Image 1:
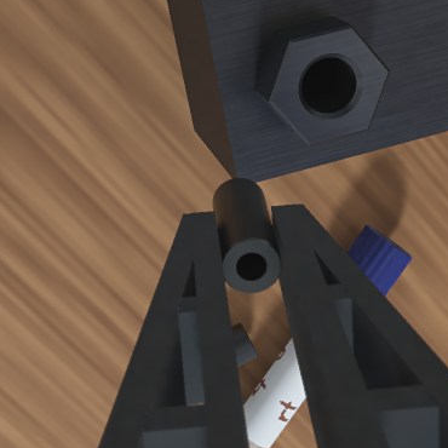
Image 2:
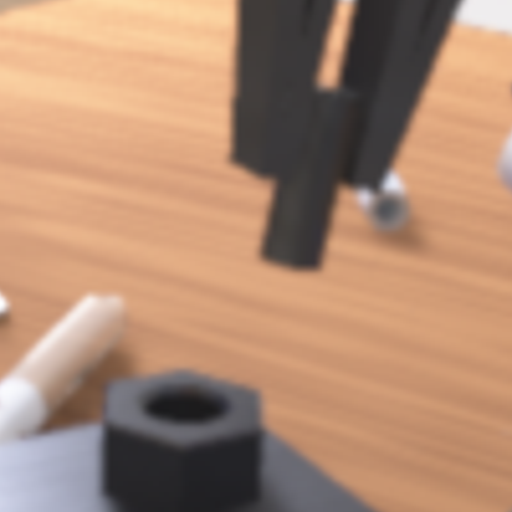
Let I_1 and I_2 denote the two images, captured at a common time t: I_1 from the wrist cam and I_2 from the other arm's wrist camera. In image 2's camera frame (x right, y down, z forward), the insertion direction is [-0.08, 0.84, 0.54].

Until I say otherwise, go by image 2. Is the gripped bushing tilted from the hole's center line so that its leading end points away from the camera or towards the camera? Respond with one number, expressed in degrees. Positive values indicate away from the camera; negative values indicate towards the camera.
-7

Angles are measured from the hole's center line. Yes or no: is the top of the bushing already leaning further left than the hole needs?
no

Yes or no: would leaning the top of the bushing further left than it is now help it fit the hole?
yes

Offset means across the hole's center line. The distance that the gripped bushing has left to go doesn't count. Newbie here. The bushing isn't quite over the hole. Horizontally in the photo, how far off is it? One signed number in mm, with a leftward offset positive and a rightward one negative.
-10 mm

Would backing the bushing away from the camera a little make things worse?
Yes
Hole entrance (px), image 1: (330, 86)
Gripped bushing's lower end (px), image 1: (238, 202)
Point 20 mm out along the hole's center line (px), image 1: (383, 120)
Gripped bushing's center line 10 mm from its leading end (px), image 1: (244, 232)
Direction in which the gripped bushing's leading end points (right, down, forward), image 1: [-0.03, -0.29, 0.96]
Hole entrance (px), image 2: (183, 403)
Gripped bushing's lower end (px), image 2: (289, 262)
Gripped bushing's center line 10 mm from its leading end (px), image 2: (309, 174)
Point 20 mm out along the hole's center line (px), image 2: (194, 218)
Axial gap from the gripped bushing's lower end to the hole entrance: 9 mm
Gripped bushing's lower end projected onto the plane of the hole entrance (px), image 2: (283, 340)
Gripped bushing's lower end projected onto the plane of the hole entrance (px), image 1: (222, 181)
